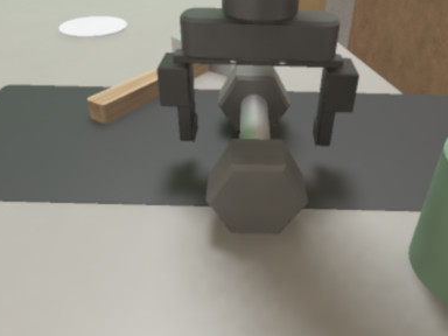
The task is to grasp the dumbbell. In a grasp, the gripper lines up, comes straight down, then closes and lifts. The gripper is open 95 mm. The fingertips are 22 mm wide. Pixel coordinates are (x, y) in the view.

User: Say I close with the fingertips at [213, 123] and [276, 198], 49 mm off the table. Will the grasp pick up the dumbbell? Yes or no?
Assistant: No
